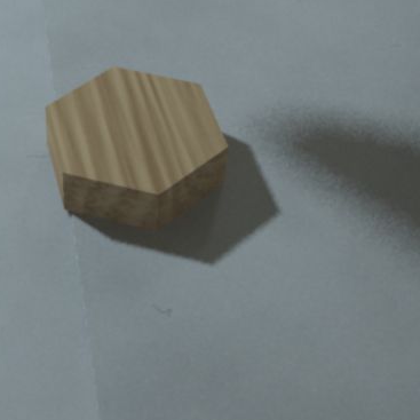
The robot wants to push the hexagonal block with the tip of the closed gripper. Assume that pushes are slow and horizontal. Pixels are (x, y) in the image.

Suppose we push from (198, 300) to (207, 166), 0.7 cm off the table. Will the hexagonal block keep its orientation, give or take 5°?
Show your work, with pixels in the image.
In the image, it goes mostly up.
The center of mass is at (134, 145).
The push's line passes right of the center of mass.
Pushing up, right of the center of mass, turns it counterclockwise.
Answer: No.
